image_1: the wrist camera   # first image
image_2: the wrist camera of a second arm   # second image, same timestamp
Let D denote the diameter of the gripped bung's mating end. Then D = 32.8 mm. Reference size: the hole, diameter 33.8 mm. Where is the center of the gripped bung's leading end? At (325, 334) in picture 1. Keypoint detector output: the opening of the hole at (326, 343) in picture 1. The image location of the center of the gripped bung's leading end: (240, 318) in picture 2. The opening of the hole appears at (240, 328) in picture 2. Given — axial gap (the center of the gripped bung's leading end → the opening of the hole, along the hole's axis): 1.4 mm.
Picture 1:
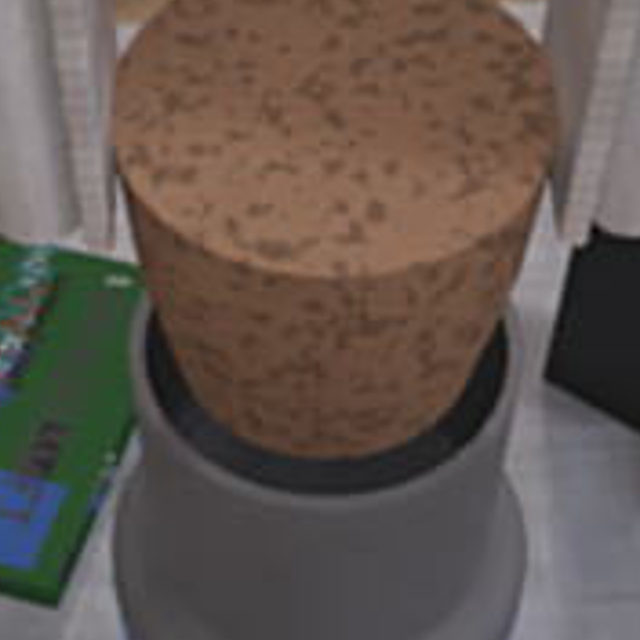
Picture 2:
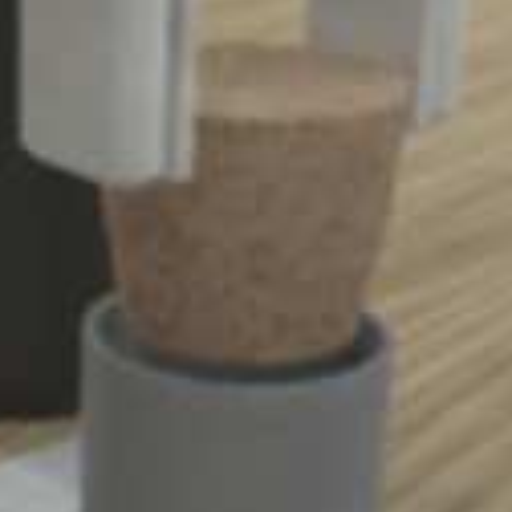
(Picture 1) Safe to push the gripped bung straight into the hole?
Yes. It's lined up and straight, so push it straight in.
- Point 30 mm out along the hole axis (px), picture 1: (335, 100)
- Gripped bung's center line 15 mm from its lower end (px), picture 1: (329, 222)
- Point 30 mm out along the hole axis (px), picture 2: (254, 76)
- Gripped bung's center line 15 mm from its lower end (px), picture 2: (247, 195)
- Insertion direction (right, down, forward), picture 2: [-0.05, 0.91, 0.41]
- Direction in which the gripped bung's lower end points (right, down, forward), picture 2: [-0.05, 0.91, 0.41]
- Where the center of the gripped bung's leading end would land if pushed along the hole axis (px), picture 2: (239, 329)
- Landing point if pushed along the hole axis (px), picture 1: (325, 343)
